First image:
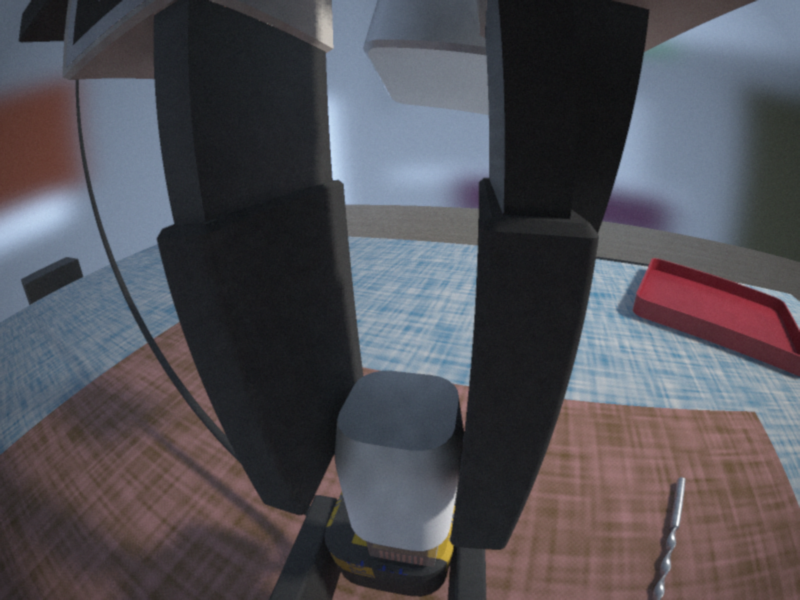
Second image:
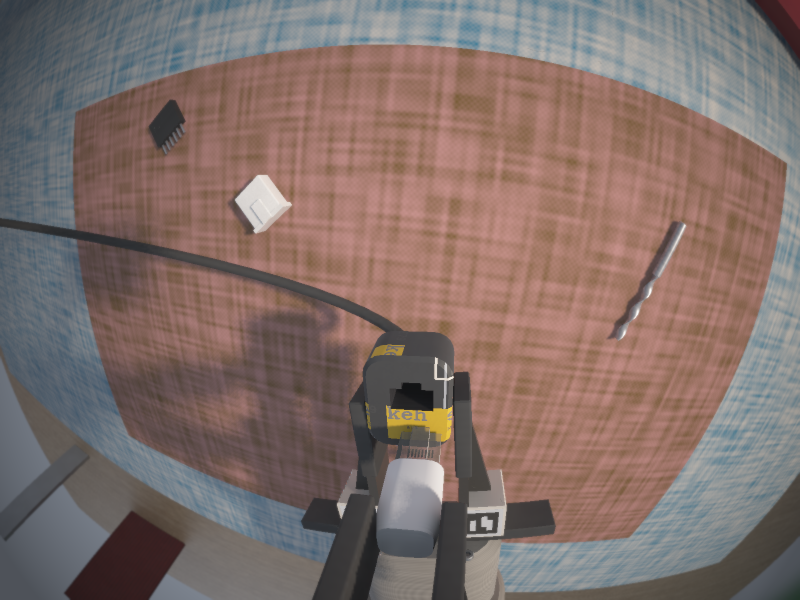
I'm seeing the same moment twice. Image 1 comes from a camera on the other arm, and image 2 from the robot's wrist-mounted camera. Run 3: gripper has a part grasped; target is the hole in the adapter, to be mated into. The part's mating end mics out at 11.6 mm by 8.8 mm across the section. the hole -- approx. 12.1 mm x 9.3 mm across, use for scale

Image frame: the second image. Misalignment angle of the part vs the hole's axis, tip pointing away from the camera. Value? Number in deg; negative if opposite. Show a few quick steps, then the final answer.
If it were straight, the part would be seen about 43° from end-on
It's seen about 41° from end-on
Its tail end leans 43 - 41 = 2° nearer to the camera, so its tip points further from the camera
=> 2

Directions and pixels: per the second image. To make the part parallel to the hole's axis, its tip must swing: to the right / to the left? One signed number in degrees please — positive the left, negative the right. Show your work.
Tip at (421, 440)
30 mm back along its center line: (408, 521)
If it were straight, that would be at (407, 522)
The difference has a component of 1.2 px to the right
At about 4.36 px/mm, that's 1.2 / 4.36 = 0.3 mm
Its tail end leans asin(0.3 / 30) = 1° that way, so its tip points to the left
=> -1

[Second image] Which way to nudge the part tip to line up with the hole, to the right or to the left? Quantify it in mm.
4.9 mm left

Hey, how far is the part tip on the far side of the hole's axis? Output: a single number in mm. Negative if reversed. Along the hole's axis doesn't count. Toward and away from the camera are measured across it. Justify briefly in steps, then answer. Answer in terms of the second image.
The second image: tip at (421, 440), hole at (411, 400)
The first image: tip at (405, 547), hole at (406, 489)
Let g be the gap along the axis, d the offset away from the second image's camera, and s the offset to the right in the second image
s ≈ 4.9 mm
In the second image it looks 11.3 mm out along the axis: 0.59 g + 0.81 d - 0.03 s = 11.3
In the first image it looks -11.4 mm out along the axis: 0.55 g - 0.77 d - 0.33 s = -11.4
Solving: g = 1.0 mm, d = 13.4 mm
=> 13.4
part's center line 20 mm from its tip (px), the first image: (403, 490)
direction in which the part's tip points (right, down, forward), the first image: [0.03, 0.91, 0.41]
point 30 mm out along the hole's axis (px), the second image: (393, 481)
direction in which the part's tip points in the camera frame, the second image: [0.14, -0.30, 0.94]
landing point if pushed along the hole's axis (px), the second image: (421, 438)
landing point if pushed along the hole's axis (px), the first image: (405, 549)

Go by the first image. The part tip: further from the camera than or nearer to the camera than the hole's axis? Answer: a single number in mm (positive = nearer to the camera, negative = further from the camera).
14.3

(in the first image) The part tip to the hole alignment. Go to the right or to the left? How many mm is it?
1.0 mm right

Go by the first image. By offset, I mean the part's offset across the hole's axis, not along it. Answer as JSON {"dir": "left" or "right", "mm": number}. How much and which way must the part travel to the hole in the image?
{"dir": "right", "mm": 1.0}
